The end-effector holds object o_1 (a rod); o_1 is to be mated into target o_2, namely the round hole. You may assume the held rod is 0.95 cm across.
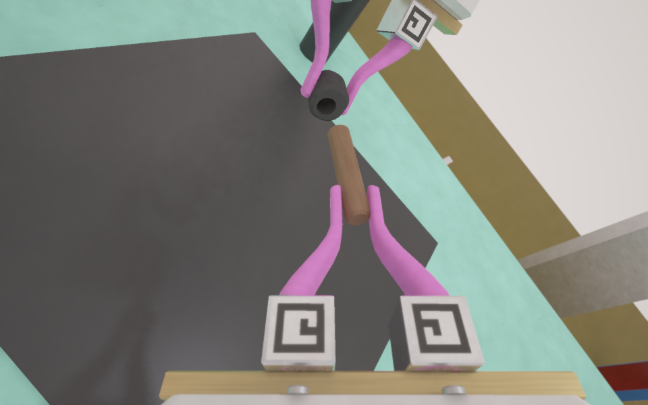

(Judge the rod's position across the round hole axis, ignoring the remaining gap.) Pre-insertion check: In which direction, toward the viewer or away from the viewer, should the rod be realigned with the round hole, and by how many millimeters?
Away from the viewer, 6.3 mm
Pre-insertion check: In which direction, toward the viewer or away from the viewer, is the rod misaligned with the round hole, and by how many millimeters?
Toward the viewer, 6.3 mm
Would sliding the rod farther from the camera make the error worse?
No
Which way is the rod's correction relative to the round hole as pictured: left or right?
Left
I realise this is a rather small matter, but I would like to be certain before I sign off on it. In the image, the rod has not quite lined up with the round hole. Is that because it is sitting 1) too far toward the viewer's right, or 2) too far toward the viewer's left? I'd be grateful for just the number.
1
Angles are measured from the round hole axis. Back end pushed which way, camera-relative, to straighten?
Toward the camera.
